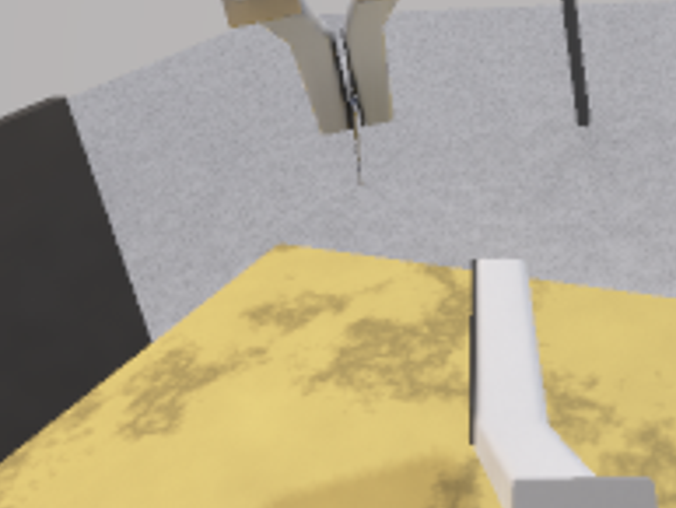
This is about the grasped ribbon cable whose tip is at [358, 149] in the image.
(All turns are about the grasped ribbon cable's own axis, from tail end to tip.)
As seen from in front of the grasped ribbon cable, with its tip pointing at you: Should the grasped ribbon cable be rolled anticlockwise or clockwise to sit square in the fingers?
Anticlockwise
